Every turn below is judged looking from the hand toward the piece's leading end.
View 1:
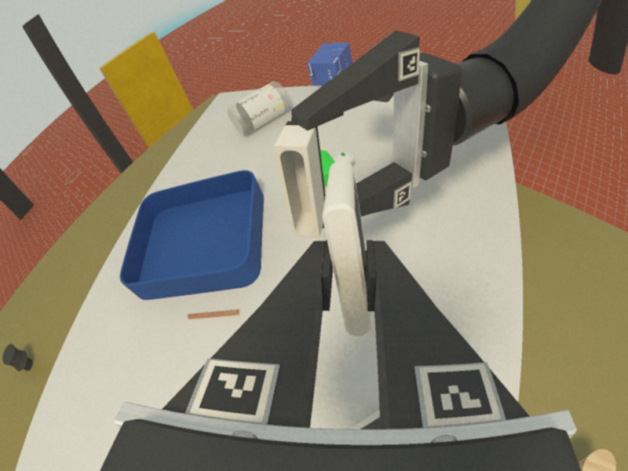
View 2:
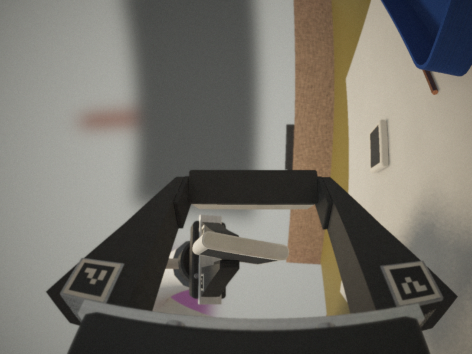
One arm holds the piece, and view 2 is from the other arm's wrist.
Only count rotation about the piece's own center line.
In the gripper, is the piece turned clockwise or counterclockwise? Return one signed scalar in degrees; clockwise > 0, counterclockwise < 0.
-9
